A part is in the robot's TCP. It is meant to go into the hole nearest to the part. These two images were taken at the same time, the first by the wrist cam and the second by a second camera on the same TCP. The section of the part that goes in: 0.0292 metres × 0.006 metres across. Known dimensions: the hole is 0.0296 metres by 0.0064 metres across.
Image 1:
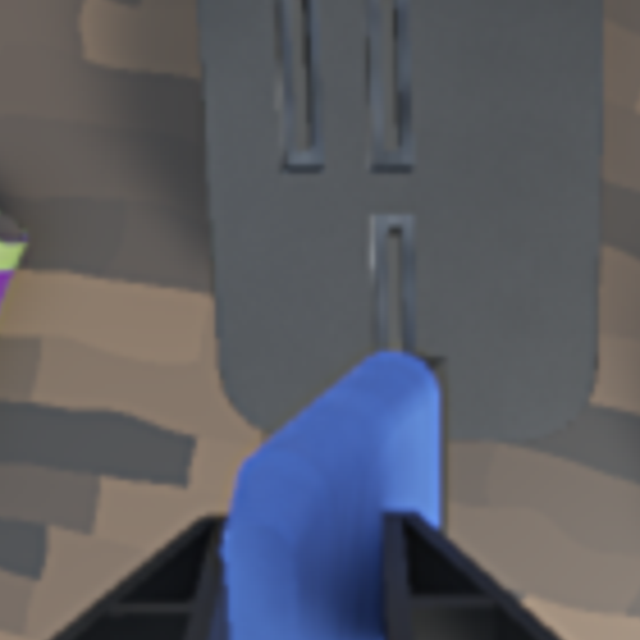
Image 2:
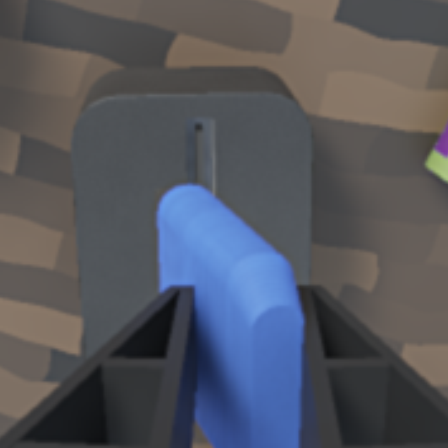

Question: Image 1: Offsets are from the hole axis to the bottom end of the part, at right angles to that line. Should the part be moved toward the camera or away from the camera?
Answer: toward the camera
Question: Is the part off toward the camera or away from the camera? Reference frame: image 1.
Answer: away from the camera
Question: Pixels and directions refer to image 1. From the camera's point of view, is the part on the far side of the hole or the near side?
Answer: The far side
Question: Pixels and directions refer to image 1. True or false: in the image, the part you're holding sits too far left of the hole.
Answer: False
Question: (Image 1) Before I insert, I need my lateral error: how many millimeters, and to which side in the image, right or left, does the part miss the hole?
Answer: 7.6 mm, right
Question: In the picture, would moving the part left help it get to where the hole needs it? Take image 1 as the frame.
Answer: Yes
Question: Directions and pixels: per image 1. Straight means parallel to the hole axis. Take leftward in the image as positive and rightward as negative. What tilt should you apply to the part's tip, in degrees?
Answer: 15°
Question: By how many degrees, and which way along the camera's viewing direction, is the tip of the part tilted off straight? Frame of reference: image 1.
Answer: 4° toward the camera
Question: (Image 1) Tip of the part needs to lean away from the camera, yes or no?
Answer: Yes
